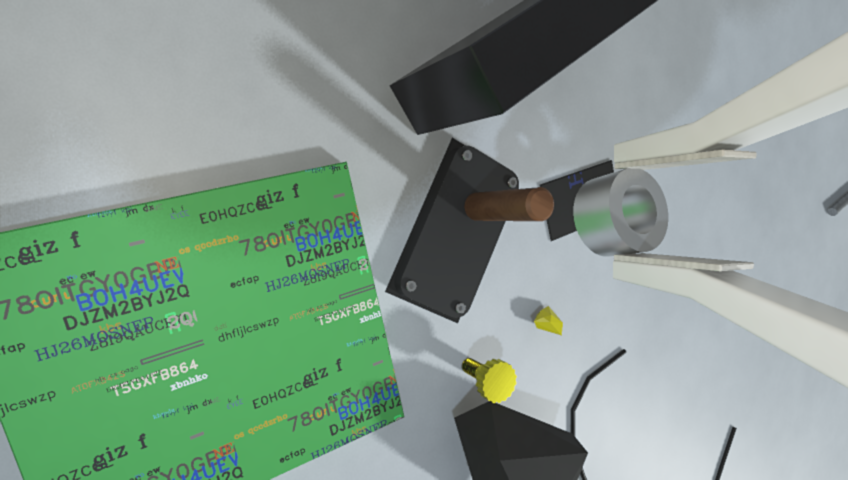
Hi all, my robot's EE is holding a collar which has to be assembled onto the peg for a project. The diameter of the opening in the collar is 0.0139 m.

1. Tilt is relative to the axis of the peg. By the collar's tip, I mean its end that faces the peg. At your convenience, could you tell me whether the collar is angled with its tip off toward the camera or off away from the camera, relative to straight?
Toward

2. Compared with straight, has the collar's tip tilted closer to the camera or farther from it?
Closer to the camera.

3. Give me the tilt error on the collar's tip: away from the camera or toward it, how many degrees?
Toward the camera, 4°

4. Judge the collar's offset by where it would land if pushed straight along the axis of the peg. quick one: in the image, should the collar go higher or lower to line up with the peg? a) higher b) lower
a

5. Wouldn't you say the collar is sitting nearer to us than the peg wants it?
Yes

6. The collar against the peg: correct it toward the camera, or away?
away

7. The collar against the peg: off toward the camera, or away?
toward the camera

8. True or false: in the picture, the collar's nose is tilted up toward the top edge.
False
